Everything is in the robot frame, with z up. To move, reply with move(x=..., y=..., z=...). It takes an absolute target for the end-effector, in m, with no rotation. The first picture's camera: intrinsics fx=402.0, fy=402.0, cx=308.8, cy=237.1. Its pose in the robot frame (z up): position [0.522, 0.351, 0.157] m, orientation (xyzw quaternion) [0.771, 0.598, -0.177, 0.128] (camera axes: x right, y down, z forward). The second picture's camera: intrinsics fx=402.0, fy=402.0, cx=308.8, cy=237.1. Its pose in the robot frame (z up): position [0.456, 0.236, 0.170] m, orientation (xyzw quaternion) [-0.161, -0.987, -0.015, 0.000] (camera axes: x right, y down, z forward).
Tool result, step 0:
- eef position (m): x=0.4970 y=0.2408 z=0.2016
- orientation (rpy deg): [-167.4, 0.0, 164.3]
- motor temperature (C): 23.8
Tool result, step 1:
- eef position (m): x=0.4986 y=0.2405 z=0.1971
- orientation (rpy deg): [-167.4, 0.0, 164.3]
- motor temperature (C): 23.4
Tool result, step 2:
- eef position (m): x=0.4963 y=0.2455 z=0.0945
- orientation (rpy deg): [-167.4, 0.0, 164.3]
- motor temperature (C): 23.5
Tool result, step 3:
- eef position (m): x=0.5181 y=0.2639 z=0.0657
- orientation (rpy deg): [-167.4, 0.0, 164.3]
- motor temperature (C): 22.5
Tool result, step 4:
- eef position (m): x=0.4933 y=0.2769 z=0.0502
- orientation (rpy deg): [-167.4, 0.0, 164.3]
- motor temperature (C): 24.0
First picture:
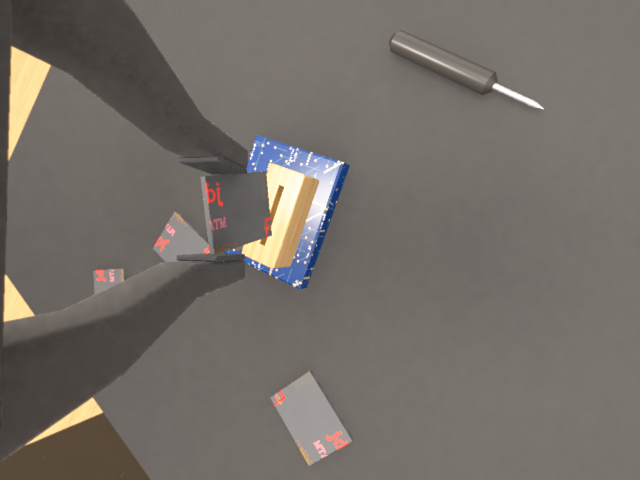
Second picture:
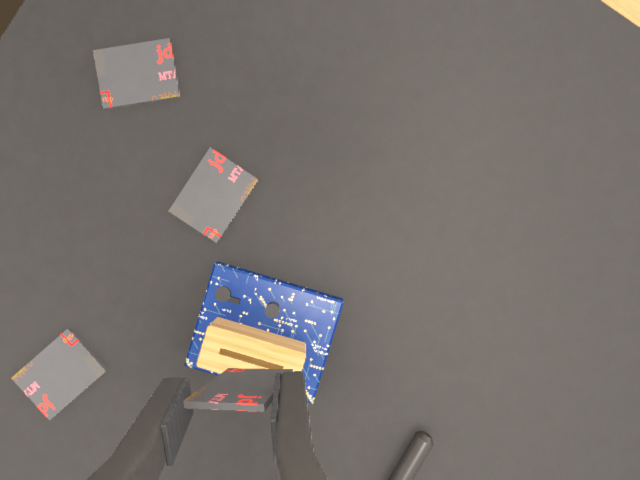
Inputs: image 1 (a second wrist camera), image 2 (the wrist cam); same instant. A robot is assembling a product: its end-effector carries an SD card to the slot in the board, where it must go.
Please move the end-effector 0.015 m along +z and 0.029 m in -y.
move(x=0.4933, y=0.2479, z=0.0652)
